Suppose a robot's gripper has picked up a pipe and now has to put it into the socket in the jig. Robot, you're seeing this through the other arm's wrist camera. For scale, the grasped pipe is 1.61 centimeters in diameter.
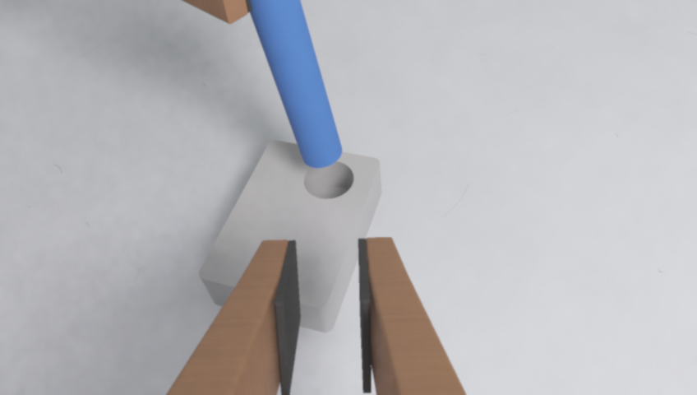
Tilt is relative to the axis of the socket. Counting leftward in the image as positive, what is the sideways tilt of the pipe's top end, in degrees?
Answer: 6°
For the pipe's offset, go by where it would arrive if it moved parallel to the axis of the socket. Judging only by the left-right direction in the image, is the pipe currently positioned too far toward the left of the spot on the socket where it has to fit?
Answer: Yes
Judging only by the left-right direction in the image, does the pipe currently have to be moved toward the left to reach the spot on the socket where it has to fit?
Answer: No
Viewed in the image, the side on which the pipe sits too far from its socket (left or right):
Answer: Left
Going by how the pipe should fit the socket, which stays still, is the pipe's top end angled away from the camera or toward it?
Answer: The top end is angled 3 degrees away from the camera.
